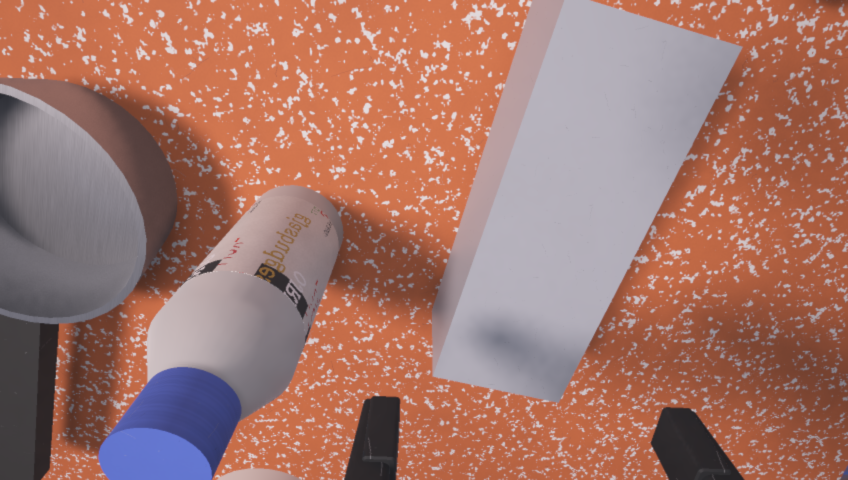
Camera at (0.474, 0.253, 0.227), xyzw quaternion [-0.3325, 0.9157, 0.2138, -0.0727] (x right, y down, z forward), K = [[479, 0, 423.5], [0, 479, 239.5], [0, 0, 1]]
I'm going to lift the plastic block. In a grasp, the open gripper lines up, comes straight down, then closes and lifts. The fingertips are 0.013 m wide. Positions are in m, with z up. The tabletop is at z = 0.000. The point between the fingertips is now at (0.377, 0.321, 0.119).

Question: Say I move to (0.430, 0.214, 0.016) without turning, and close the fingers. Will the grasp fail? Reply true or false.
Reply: true

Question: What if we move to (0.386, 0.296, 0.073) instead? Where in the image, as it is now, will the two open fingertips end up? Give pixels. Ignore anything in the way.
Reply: (429, 271) and (642, 280)

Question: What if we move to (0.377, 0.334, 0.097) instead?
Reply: (380, 389) and (601, 397)
